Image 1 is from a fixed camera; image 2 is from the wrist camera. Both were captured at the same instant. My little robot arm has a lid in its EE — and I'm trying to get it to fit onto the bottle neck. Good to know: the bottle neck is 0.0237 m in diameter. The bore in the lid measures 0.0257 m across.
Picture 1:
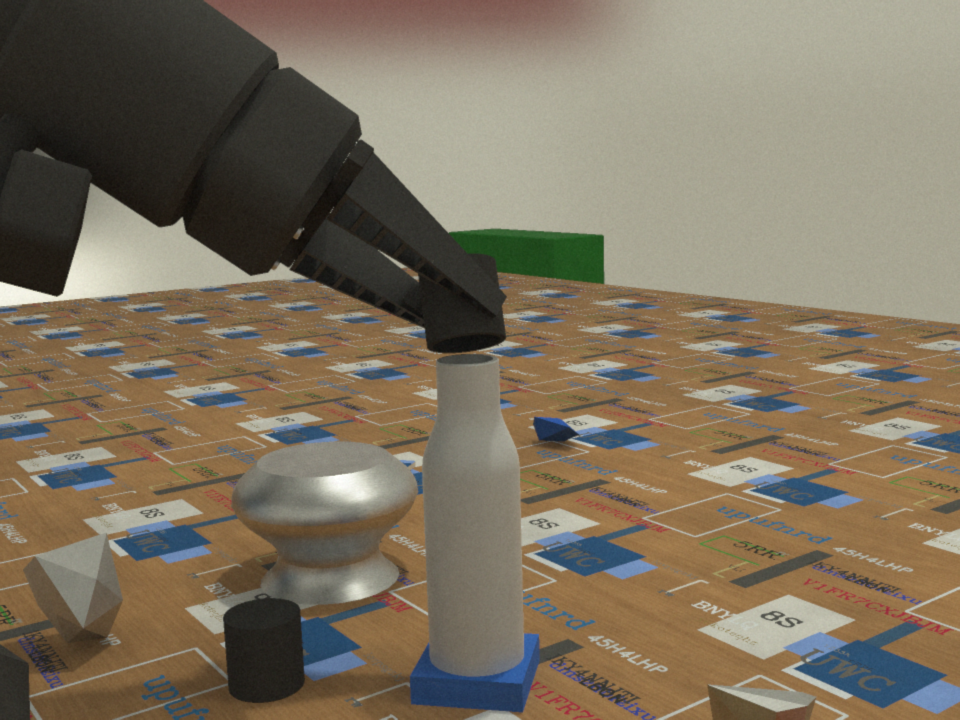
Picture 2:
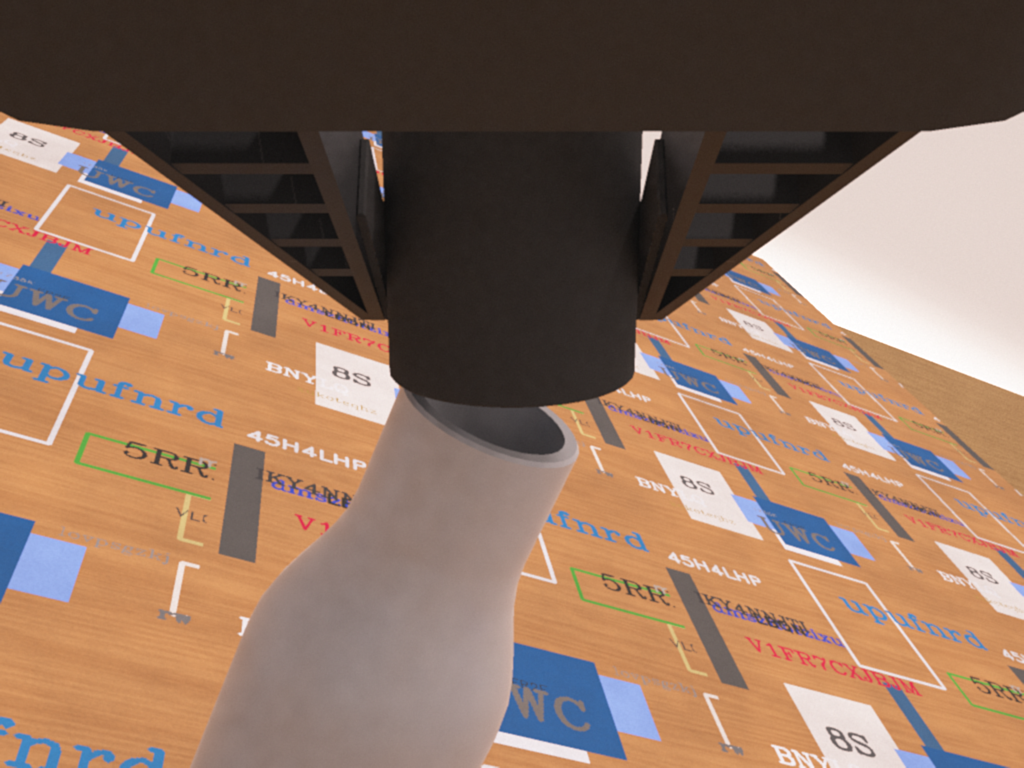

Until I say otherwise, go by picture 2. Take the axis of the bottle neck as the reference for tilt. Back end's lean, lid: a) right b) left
b
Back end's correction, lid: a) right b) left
a
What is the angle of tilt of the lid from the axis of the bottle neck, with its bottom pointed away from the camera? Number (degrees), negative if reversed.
-1
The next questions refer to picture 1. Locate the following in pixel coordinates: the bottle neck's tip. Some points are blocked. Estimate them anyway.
(467, 359)
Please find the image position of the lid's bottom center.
(466, 343)
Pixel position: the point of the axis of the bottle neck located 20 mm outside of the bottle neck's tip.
(465, 306)
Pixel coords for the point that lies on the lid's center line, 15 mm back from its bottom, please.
(461, 305)
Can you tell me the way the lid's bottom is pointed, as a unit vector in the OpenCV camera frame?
[0.13, 0.97, -0.21]
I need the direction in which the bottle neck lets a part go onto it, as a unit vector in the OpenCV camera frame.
[0.03, 0.98, 0.18]
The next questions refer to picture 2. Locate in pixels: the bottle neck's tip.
(493, 411)
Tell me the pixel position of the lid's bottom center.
(512, 370)
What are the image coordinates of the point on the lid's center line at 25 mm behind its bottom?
(512, 163)
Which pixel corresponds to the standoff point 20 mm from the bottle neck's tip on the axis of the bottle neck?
(558, 268)
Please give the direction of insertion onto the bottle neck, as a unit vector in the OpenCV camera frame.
[-0.39, 0.86, 0.34]
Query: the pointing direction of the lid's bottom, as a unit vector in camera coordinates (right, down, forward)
[0.00, 0.96, 0.29]
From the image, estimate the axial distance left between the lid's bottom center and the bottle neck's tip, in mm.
6.0 mm
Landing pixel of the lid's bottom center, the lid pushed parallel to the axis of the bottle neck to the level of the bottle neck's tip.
(493, 411)
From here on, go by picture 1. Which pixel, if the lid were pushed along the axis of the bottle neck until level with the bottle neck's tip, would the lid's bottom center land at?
(467, 359)
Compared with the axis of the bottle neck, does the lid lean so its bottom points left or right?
Right
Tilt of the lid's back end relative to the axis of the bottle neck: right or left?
Left
